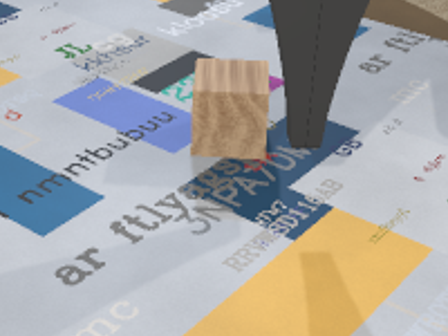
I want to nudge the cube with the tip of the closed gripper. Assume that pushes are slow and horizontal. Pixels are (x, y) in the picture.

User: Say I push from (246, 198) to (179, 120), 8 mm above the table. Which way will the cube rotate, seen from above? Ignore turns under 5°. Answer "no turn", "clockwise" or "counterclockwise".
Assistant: clockwise
